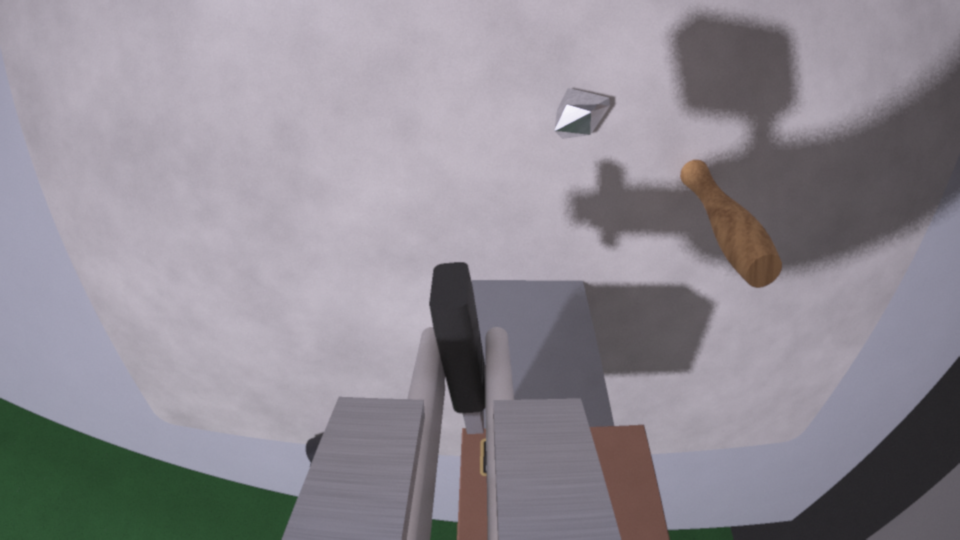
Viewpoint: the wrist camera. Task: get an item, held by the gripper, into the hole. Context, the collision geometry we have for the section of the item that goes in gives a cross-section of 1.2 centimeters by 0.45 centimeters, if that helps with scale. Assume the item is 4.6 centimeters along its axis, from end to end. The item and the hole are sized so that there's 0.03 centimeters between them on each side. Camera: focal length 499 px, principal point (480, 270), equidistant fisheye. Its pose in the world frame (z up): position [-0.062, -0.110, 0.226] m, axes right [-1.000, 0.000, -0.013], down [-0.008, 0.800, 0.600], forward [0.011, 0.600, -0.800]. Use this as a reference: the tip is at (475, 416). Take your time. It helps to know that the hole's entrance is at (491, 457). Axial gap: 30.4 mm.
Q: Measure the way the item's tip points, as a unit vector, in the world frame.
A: [-0.11, 0.99, 0.00]
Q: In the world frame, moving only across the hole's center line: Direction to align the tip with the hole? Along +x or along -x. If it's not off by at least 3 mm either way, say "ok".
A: -x
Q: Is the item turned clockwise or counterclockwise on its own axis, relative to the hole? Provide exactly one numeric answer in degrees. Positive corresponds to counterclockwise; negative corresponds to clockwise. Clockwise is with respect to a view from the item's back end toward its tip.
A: +0.8
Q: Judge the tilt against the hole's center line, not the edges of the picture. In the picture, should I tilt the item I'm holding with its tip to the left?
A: Yes
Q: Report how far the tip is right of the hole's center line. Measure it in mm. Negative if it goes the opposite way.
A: -5
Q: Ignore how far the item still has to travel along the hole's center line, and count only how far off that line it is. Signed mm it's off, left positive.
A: 5 mm
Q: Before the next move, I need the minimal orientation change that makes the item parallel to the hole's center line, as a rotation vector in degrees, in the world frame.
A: [0, 0, -7]
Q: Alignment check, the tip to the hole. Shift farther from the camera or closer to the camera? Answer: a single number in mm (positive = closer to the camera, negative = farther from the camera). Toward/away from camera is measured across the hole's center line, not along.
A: -6
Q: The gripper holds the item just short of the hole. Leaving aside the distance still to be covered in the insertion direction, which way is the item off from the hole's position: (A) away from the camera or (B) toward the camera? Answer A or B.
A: B
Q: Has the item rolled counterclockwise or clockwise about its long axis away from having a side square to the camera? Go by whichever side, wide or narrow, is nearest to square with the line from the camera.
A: clockwise
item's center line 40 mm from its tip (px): (453, 307)
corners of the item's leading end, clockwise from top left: (467, 399), (483, 398), (484, 433), (467, 434)
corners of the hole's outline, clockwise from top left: (483, 441), (498, 441), (499, 473), (483, 473)
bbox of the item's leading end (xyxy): [467, 398, 484, 434]
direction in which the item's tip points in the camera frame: [0.11, 0.79, 0.60]
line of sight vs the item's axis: 36.9°
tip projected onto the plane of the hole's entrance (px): (476, 471)
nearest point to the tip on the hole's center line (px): (492, 400)
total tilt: 6.5°
